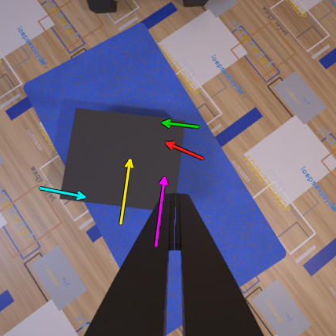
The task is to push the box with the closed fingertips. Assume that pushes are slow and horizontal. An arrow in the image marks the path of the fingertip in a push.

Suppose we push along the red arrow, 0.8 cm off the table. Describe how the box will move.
It slides, and turns counterclockwise by about 5° (seen from above).

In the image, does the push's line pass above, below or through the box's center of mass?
Above it

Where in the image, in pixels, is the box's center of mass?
(127, 160)

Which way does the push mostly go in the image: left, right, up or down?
left

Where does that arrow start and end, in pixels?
From (202, 158) to (166, 143)
